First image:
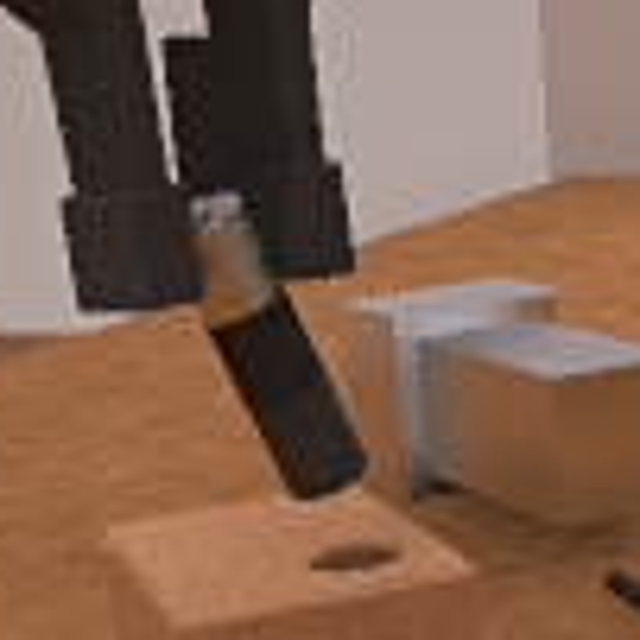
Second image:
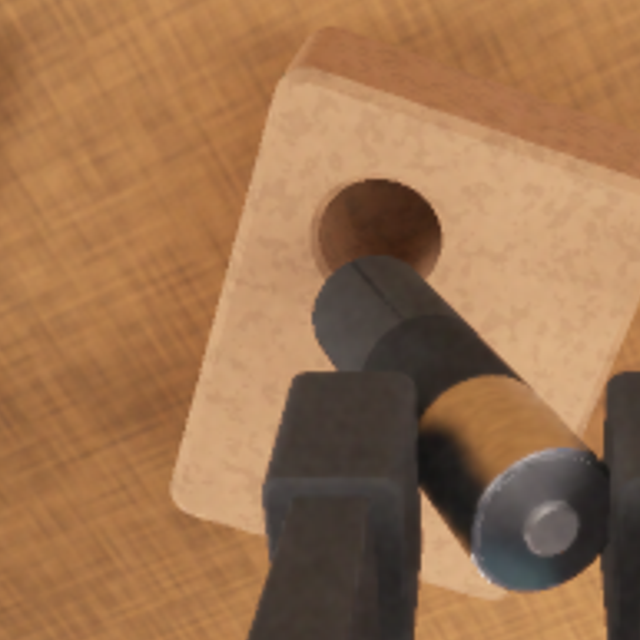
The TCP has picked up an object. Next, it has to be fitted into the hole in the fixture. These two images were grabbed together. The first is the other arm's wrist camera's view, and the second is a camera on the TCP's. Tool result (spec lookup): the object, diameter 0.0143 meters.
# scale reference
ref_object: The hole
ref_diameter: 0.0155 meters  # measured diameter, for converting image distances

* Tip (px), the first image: (329, 477)
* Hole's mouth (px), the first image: (351, 556)
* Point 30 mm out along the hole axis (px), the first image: (334, 380)
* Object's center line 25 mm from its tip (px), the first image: (266, 351)
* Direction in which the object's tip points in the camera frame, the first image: [0.36, 0.78, 0.52]
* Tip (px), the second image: (370, 312)
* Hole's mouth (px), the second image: (379, 241)
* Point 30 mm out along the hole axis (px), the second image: (354, 341)
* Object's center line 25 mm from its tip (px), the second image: (446, 402)
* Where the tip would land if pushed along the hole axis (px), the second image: (380, 270)
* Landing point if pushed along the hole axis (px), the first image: (337, 552)
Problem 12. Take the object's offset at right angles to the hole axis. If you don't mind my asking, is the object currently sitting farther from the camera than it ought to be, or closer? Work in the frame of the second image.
farther
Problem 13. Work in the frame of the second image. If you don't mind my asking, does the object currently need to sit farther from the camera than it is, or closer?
closer
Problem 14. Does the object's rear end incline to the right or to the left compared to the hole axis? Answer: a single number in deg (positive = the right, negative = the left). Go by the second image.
22
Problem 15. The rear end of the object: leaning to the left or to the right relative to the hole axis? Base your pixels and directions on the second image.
Right
